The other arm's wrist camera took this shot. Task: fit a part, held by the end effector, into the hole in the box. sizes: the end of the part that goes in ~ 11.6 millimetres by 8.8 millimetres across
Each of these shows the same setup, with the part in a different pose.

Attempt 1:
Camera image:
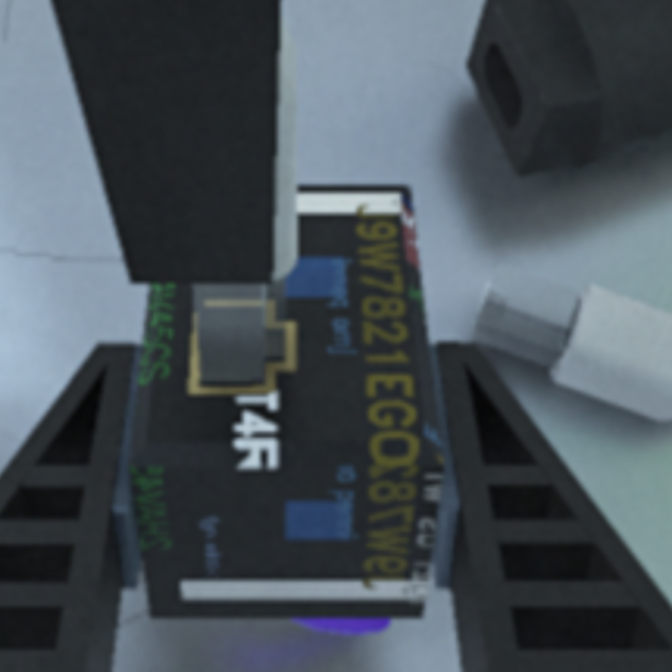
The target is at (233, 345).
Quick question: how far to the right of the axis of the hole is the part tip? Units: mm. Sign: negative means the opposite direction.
0.1
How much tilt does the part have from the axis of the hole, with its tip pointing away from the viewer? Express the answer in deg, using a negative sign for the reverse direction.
0.1
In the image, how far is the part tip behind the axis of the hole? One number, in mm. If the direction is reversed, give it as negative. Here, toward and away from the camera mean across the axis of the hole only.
0.0

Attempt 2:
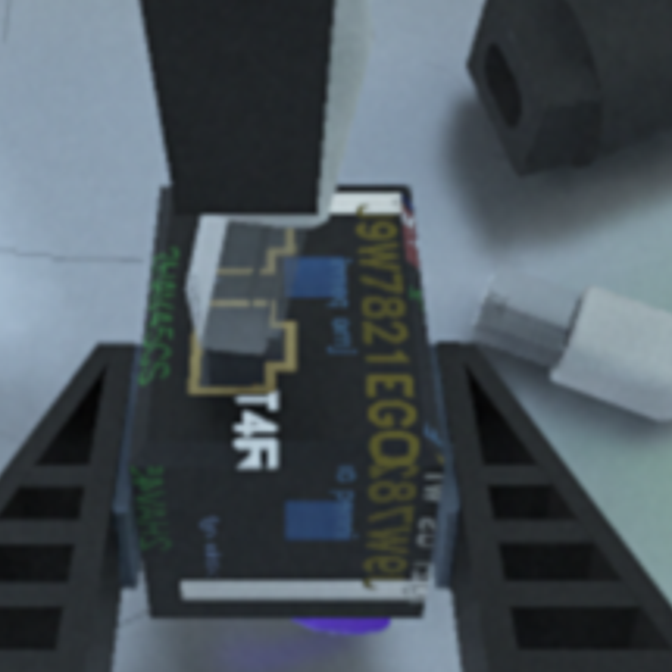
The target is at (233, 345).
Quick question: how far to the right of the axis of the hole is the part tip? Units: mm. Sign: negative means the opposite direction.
-0.9
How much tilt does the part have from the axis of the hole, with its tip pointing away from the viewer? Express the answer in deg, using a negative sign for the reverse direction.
-14.6
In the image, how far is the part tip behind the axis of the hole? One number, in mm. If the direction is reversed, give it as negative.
-1.1

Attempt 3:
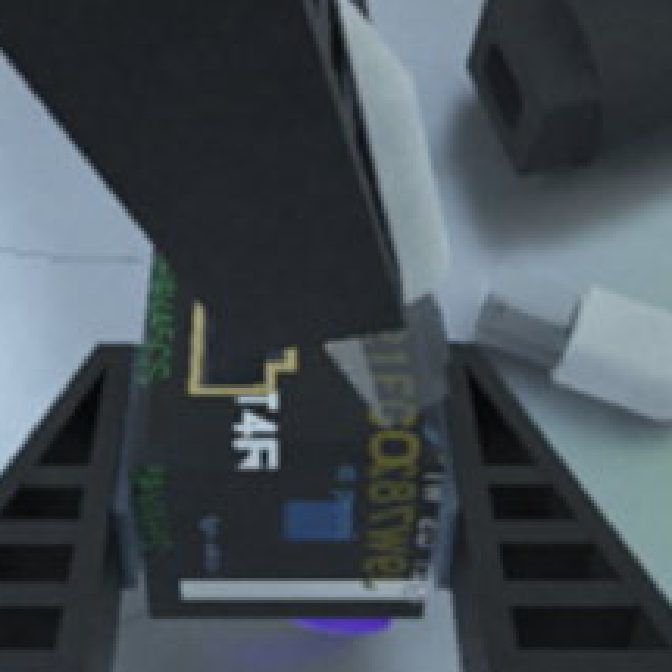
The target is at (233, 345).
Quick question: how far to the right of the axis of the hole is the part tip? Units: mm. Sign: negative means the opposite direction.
15.2
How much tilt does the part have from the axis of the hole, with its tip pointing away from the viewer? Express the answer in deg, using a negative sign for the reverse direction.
2.6
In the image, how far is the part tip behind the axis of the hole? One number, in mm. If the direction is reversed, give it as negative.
-13.3

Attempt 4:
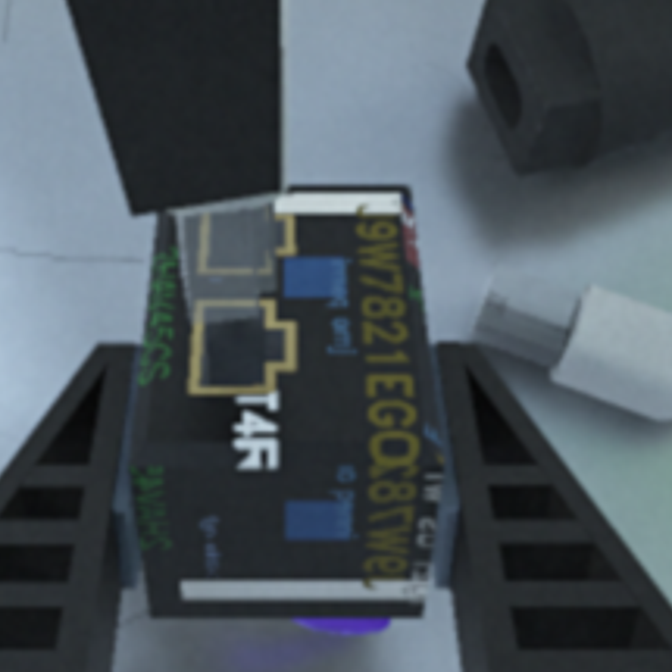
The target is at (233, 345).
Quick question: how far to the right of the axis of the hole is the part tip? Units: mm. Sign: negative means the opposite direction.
-1.3
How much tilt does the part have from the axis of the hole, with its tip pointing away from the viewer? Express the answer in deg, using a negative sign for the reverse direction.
0.0
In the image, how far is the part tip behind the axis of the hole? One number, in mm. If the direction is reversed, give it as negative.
-1.0

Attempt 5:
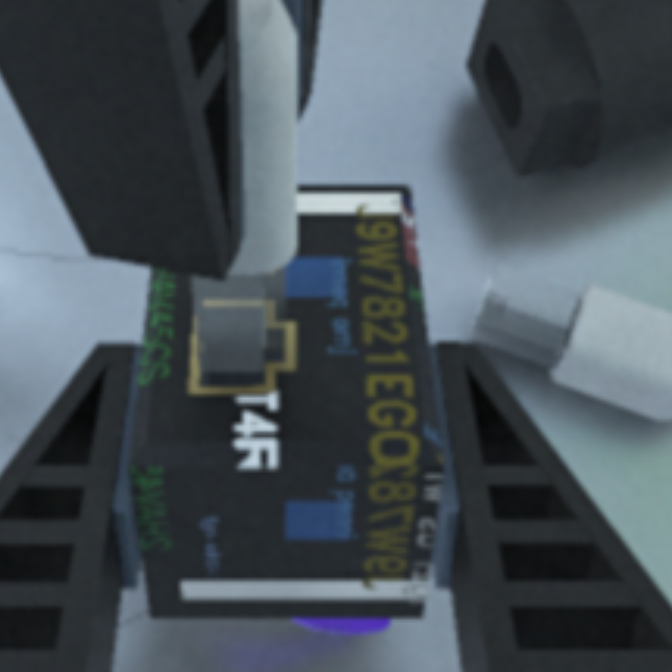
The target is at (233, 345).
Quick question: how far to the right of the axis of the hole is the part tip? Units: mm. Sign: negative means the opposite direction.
0.0
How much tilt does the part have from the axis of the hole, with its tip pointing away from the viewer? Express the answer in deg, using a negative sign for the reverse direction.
0.0
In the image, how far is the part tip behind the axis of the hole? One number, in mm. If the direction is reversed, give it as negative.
0.0

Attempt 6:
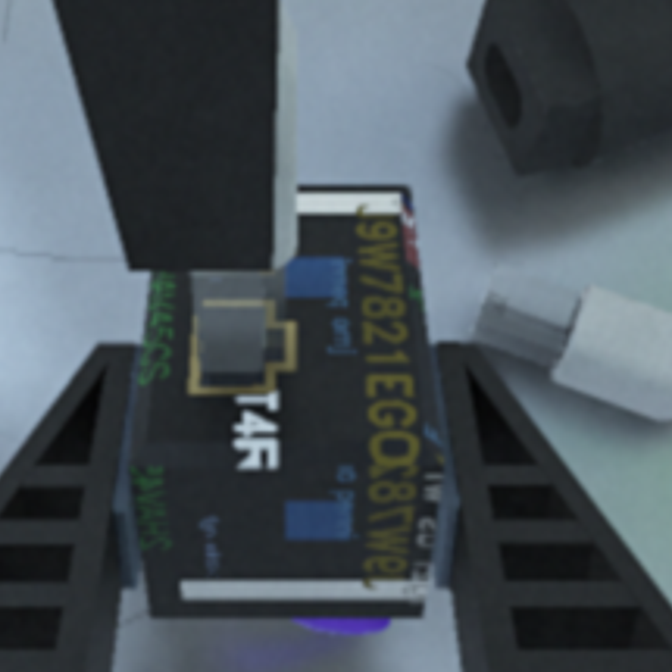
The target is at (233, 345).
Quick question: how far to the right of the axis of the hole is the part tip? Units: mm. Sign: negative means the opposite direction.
0.0
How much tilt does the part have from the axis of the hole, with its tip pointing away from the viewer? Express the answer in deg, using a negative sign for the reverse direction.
0.0
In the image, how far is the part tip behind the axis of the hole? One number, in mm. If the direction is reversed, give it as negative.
0.0

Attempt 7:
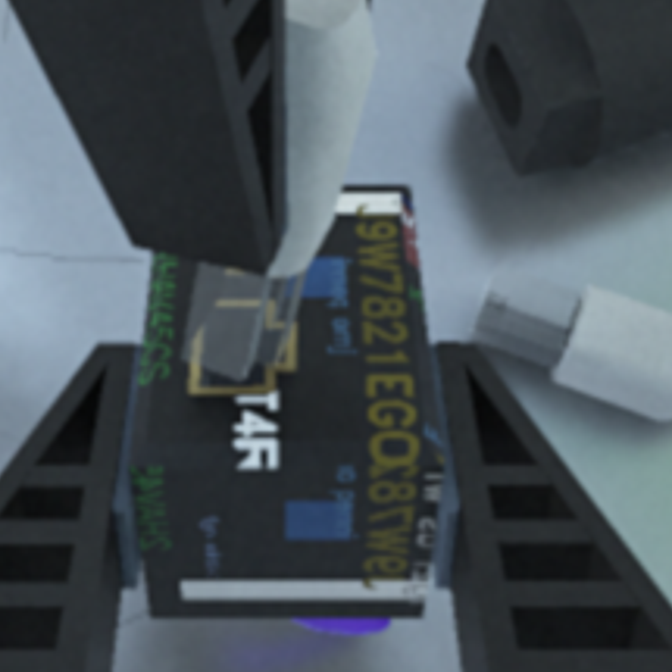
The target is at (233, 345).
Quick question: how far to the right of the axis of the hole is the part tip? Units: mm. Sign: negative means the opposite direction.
-0.2
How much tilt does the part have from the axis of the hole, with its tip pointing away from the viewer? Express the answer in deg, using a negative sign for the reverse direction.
-2.8
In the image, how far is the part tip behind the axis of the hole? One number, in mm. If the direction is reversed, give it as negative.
-1.5

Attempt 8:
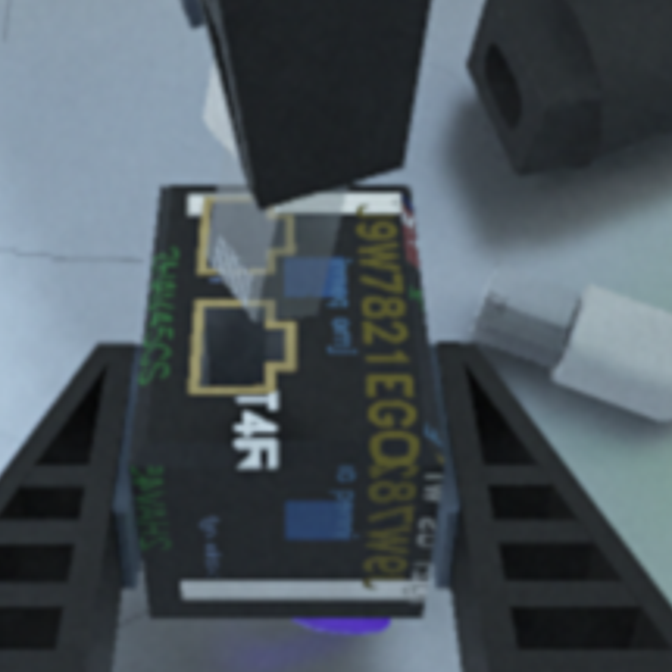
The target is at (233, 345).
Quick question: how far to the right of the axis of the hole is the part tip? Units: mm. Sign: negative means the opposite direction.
2.8
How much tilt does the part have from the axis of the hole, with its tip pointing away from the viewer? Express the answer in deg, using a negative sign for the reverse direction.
-11.3
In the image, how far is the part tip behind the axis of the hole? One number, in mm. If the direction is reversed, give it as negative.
-4.3
